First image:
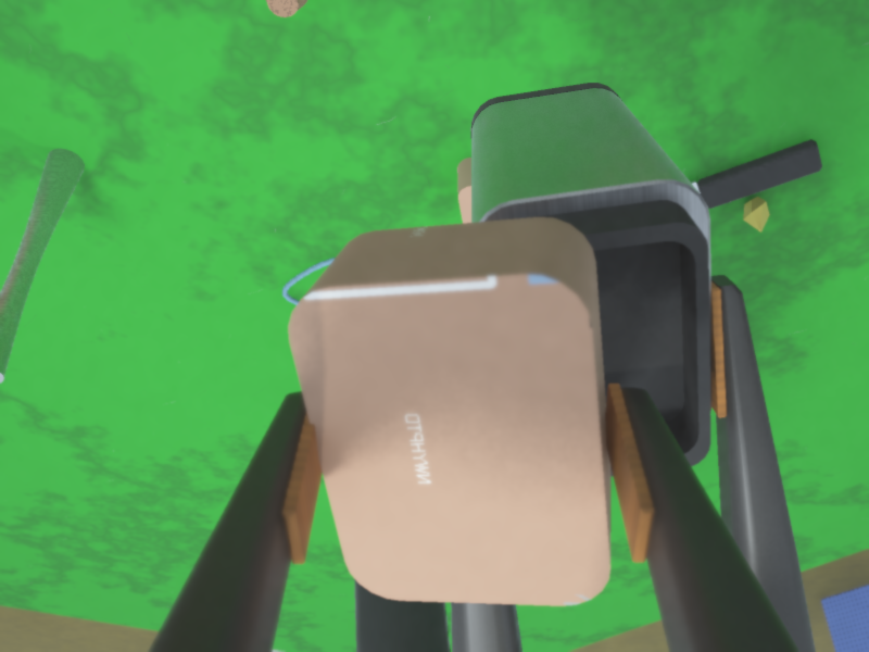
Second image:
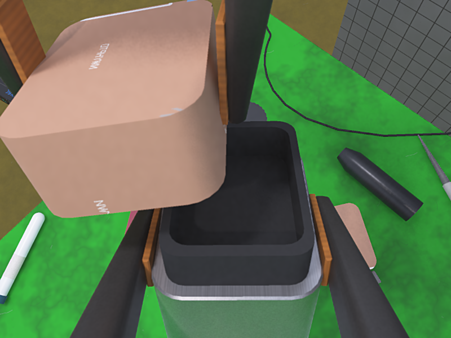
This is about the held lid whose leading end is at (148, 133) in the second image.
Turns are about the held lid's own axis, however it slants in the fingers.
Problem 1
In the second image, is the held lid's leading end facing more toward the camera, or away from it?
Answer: away
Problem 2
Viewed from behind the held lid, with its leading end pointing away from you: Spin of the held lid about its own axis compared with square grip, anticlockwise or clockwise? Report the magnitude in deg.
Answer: 7.1 degrees anticlockwise
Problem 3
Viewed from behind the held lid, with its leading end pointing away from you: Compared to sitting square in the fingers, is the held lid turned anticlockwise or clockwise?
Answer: anticlockwise
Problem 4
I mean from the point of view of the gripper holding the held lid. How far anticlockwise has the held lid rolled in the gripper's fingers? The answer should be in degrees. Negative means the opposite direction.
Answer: 7.1
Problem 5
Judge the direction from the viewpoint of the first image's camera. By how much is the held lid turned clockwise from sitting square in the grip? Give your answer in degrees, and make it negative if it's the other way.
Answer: -7.1
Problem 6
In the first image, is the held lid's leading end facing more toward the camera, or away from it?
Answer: away
